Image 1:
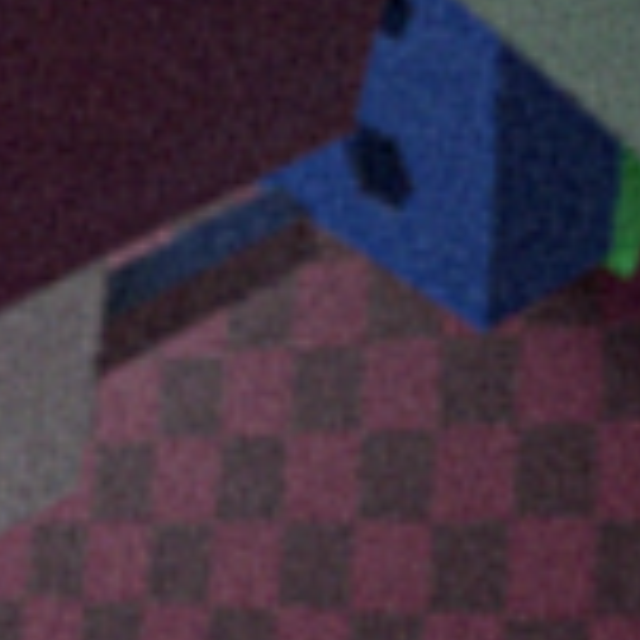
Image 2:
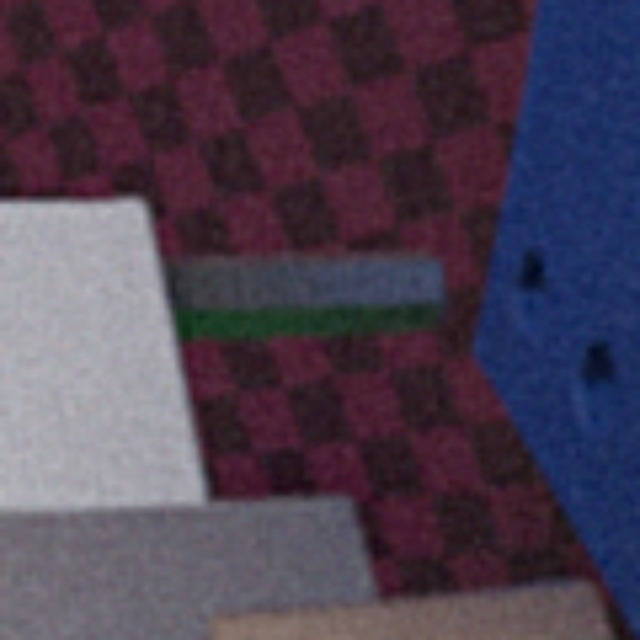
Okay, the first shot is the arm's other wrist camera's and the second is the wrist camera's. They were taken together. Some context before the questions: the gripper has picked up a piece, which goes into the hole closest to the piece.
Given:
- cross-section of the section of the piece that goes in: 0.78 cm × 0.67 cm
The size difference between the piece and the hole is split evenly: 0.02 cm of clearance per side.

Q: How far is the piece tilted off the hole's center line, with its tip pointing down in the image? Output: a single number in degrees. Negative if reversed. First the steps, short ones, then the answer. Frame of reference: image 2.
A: Tip at (434, 290)
20 mm back along its center line: (228, 297)
If it were straight, that would be at (227, 293)
The difference has a component of 3.6 px down in the image
At about 11.06 px/mm, that's 3.6 / 11.06 = 0.3 mm
Its tail end leans asin(0.3 / 20) = 1° that way, so its tip points up in the image
Final answer: -1
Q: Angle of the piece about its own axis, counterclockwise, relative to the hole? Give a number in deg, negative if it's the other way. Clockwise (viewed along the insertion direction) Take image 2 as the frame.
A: -15
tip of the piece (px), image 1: (292, 224)
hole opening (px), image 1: (378, 169)
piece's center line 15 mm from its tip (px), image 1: (147, 301)
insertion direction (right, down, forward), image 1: [0.84, -0.46, 0.29]
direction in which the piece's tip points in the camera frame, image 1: [0.84, -0.45, 0.30]
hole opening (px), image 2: (529, 291)
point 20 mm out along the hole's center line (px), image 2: (331, 295)
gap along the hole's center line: 9.6 mm
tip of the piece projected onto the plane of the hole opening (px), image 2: (526, 287)
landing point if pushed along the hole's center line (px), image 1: (378, 177)
